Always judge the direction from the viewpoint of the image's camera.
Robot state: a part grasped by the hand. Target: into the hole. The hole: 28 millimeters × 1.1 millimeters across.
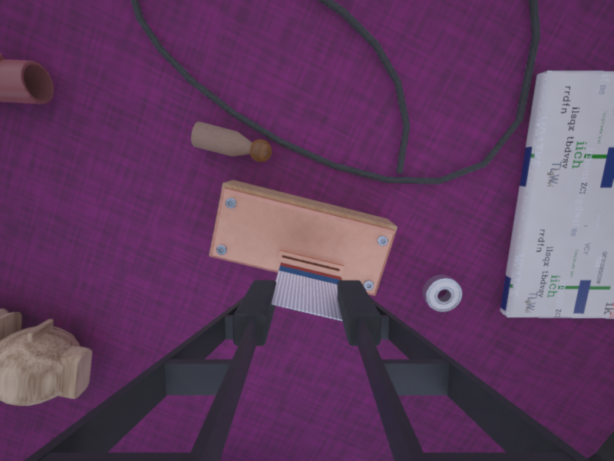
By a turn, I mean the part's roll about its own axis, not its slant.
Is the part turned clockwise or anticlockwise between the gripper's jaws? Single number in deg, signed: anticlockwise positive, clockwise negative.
-14
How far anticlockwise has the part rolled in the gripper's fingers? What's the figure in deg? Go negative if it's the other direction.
-14
